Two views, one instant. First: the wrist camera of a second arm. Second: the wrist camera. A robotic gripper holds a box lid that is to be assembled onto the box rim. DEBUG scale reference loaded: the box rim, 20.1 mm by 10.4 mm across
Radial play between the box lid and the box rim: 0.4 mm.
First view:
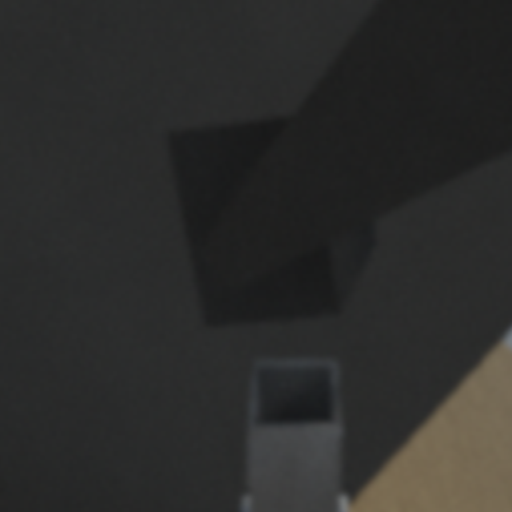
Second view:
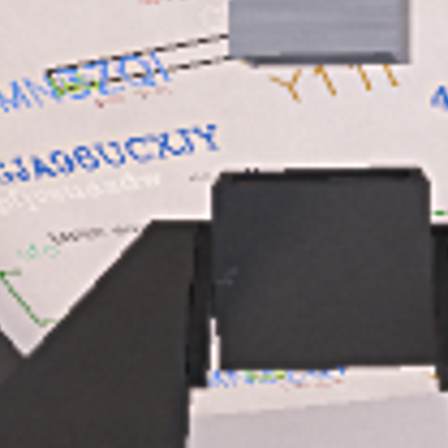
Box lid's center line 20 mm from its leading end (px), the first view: [266, 113]
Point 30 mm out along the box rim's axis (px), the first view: [298, 143]
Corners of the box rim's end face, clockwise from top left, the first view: [254, 360], [337, 361], [341, 428], [248, 427]
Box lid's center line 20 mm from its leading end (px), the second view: [325, 340]
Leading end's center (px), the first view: [296, 283]
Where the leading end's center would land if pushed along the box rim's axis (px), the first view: [295, 392]
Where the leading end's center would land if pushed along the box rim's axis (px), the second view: [321, 60]
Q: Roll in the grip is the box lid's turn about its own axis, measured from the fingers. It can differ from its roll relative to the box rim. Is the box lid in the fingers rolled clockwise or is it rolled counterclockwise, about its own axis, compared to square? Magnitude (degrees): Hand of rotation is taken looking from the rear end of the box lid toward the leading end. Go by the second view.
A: 0°
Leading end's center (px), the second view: [320, 174]
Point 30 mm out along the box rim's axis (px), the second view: [319, 314]
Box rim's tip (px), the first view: [295, 392]
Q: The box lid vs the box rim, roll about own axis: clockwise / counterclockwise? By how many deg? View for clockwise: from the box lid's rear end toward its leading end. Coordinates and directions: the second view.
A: Clockwise, 12°
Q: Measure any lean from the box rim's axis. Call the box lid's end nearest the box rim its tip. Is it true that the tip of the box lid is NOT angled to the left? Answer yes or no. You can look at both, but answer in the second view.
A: no
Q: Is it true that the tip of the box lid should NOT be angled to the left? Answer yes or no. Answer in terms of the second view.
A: yes
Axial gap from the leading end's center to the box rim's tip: 13.6 mm
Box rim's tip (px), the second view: [321, 60]
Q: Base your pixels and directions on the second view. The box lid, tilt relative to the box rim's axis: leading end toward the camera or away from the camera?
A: Toward
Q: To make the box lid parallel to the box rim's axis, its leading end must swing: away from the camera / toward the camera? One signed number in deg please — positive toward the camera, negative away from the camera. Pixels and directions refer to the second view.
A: -10
